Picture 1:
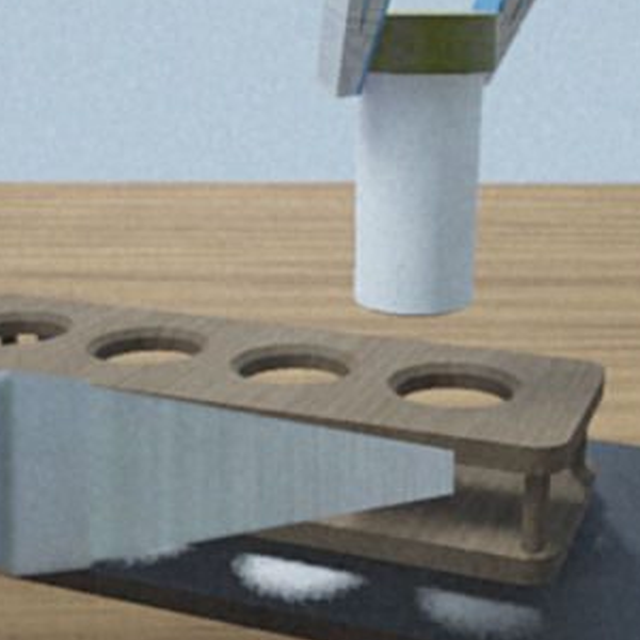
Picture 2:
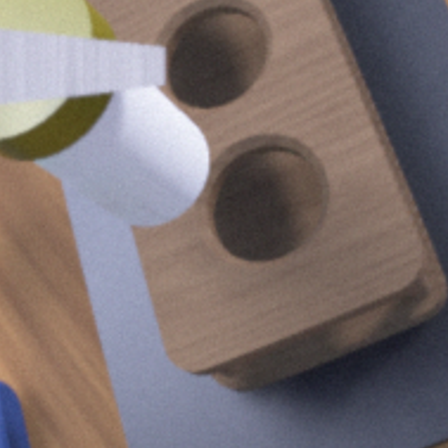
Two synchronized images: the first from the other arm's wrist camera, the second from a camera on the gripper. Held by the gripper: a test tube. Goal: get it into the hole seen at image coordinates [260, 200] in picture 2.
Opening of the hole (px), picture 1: (454, 383)
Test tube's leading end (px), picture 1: (414, 302)
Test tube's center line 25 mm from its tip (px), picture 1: (417, 178)
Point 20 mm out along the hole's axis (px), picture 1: (458, 295)
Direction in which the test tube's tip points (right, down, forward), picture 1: [-0.01, 0.92, 0.40]
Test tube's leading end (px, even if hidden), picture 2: (154, 170)
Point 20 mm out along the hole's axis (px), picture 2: (227, 169)
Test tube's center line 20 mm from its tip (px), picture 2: (110, 134)
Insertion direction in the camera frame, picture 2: [0.40, 0.42, 0.82]
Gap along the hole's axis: 21.5 mm
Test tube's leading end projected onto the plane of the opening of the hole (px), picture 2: (195, 203)
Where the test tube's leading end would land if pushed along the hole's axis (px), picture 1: (411, 400)
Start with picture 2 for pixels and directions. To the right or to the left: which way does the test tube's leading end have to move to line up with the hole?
Right
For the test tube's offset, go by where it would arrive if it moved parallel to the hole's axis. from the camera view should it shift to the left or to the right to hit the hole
to the right
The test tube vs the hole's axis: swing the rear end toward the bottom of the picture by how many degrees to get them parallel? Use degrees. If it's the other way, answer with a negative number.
0.0
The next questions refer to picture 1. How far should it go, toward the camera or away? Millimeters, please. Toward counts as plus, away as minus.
-11.8 mm
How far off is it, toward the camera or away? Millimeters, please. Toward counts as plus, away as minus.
+11.8 mm
